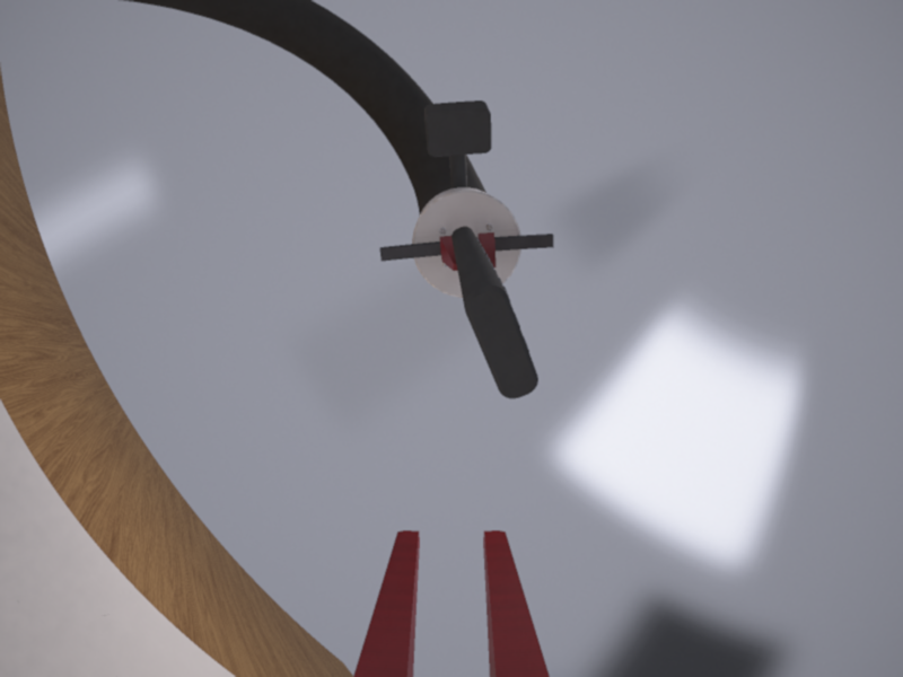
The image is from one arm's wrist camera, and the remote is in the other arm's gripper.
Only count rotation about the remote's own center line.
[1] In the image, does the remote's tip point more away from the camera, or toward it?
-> Toward
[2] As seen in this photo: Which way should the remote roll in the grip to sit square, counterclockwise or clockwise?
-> Clockwise
